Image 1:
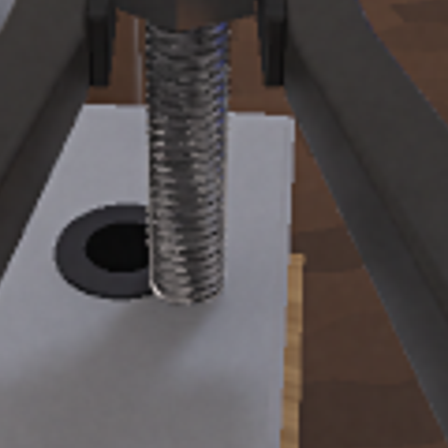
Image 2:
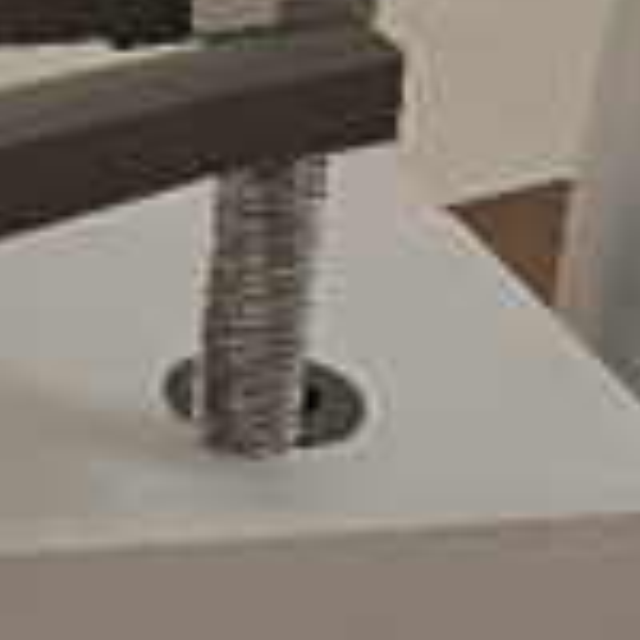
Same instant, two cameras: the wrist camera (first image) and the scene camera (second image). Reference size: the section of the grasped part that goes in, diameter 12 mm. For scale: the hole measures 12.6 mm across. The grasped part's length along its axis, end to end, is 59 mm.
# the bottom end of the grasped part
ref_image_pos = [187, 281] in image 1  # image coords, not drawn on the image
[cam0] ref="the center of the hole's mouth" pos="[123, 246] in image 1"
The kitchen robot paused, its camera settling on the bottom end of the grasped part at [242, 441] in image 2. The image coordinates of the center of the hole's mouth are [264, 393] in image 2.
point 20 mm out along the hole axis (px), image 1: [120, 142]
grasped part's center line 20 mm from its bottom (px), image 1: [187, 174]
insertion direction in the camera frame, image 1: [0.00, 0.90, 0.43]
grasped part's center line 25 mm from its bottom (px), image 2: [264, 235]
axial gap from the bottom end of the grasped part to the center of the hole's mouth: 0.2 mm
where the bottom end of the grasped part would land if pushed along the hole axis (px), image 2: [241, 443]
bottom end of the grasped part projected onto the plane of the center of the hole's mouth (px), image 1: [187, 282]
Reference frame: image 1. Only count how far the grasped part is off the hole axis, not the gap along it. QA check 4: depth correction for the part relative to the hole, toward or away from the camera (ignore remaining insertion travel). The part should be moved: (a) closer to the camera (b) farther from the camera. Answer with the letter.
b
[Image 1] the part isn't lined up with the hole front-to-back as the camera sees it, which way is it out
forward, toward the camera
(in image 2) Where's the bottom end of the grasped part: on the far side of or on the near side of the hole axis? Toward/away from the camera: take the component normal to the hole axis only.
near side
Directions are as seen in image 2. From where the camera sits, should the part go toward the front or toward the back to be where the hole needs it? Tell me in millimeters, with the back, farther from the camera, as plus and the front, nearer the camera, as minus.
+13.1 mm
